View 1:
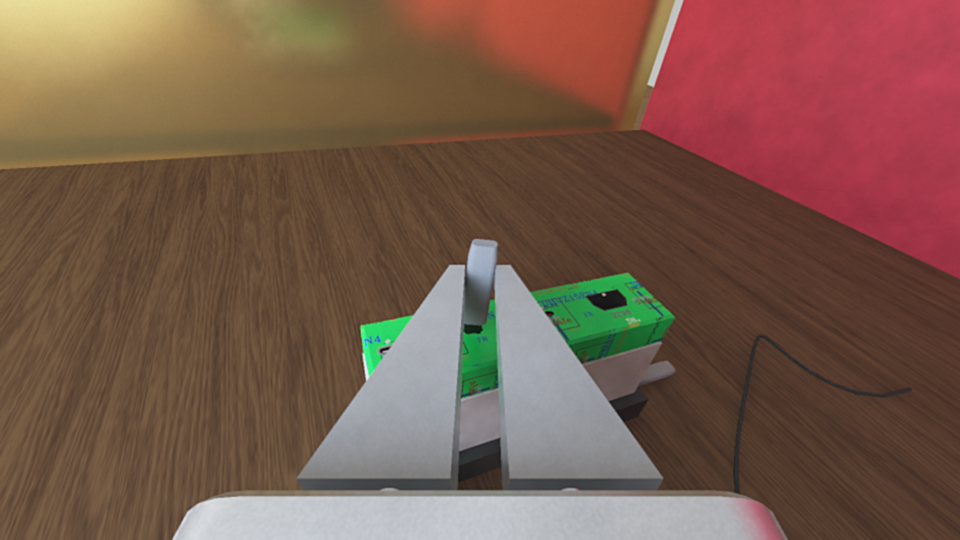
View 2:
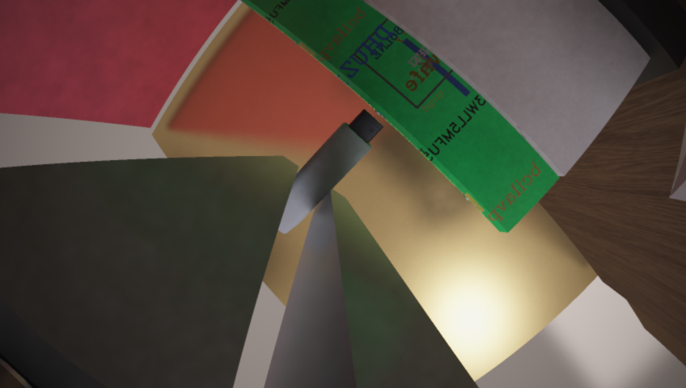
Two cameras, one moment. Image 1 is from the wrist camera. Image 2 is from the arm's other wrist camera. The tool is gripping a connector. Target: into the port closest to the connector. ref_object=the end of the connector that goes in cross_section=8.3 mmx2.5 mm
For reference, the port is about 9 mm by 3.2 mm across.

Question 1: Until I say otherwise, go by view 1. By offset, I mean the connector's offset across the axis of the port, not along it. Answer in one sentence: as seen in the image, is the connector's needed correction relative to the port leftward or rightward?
Its needed correction is rightward.

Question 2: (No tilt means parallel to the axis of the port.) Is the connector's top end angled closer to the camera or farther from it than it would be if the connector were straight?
It's angled farther from the camera.

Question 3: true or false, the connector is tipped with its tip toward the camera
true

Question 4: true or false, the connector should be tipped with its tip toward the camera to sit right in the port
false

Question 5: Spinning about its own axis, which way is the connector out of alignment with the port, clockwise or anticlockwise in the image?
It's out clockwise.

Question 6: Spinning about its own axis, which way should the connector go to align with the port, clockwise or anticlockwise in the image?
It should go anticlockwise.

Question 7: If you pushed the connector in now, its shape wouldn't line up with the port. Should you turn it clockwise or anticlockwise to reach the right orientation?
Turn it anticlockwise.

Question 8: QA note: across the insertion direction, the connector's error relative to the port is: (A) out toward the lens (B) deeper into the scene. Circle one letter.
A
